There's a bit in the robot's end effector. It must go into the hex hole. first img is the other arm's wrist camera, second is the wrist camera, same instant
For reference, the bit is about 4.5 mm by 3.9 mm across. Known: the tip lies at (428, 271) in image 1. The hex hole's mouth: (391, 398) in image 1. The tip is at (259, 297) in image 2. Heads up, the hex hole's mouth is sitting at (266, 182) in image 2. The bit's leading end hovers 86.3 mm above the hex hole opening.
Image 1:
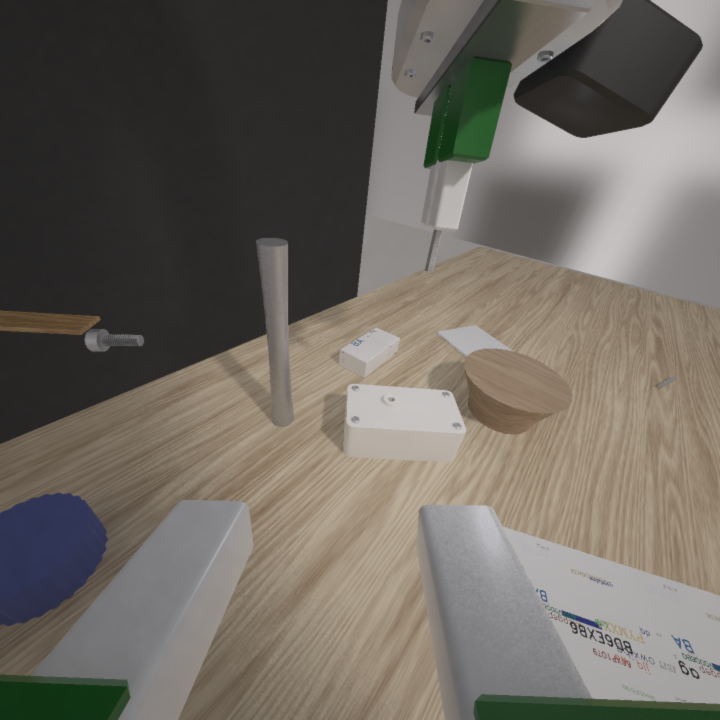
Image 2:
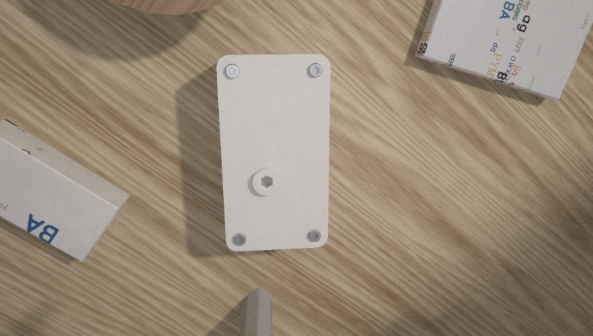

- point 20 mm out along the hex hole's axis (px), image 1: (396, 375)
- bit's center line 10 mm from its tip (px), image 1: (433, 251)
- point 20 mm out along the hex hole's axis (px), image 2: (268, 200)
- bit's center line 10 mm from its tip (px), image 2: (258, 333)
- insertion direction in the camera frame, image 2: [-0.10, -0.27, 0.96]
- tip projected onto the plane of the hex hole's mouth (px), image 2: (256, 167)
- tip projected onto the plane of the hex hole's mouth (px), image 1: (399, 395)
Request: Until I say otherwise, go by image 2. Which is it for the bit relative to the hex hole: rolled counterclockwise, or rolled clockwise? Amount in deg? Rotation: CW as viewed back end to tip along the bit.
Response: 0.0 degrees
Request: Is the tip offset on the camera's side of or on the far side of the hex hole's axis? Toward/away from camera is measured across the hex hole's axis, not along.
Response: camera's side
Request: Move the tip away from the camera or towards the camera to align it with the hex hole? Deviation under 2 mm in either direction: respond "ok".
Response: away
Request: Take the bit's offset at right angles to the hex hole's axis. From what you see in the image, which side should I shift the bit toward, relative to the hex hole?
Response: The right
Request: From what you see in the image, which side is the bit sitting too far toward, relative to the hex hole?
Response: The left
